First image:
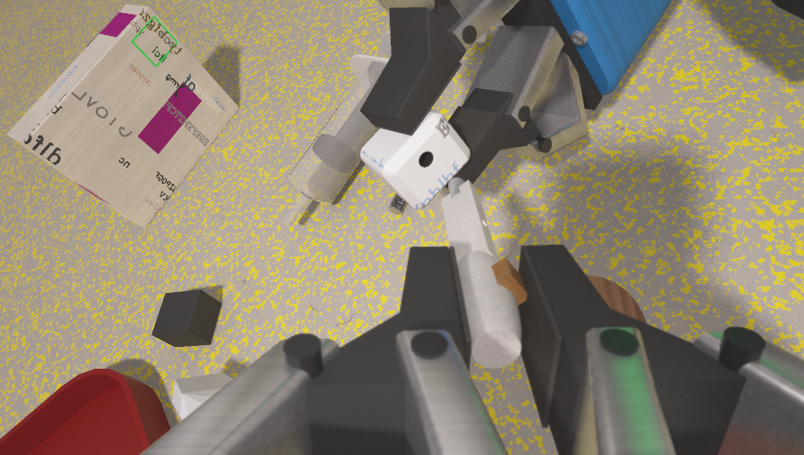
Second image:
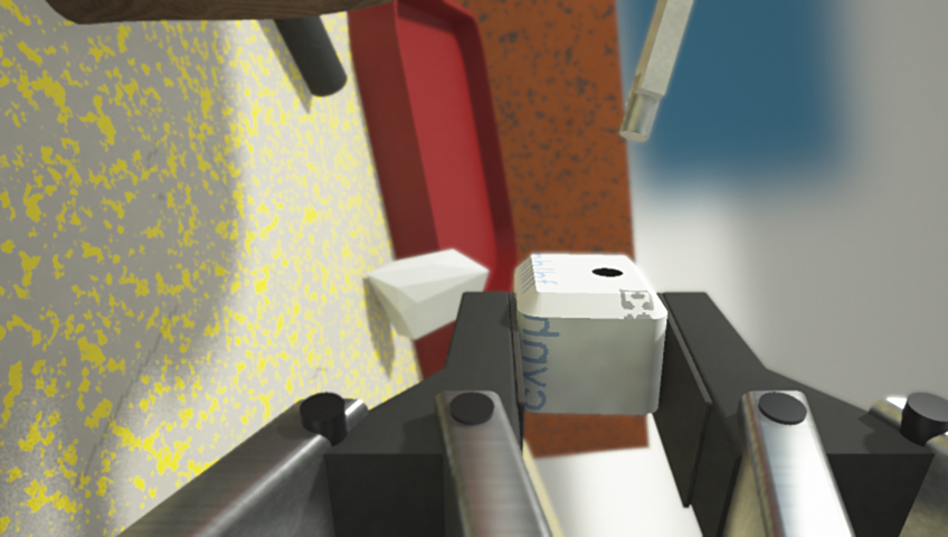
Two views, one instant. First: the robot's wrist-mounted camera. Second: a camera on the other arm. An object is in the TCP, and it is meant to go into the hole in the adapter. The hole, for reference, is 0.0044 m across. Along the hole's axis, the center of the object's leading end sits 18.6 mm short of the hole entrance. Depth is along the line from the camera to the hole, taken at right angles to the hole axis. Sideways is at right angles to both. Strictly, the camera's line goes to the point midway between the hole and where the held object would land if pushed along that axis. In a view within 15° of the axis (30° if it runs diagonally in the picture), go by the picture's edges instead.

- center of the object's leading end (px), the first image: (456, 184)
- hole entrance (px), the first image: (426, 159)
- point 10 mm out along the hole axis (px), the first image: (446, 173)
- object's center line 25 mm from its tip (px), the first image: (469, 239)
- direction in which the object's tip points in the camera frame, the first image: [-0.02, -0.49, 0.87]
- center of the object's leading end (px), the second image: (633, 136)
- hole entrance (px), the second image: (607, 272)
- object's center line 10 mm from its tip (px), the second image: (654, 66)
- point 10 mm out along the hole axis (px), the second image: (612, 202)
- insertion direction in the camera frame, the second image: [-0.01, 0.95, 0.30]
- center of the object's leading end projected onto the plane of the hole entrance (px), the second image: (623, 269)
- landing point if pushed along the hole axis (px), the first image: (416, 158)
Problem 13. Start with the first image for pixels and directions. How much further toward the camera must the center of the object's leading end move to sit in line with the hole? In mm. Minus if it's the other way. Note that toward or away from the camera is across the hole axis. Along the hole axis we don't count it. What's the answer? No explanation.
-3
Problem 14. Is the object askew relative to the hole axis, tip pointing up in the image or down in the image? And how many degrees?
17° up
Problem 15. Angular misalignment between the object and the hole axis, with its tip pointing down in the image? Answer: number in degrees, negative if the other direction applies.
-17
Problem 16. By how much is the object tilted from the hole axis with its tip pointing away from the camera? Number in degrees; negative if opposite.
22
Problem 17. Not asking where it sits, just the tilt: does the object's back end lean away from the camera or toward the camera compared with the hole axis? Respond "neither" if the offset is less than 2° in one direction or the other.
toward
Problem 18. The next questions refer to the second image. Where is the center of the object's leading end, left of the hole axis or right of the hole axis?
right
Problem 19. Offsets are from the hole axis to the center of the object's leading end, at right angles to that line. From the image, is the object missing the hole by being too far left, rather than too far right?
No
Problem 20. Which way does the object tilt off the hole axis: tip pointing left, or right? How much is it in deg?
12° left
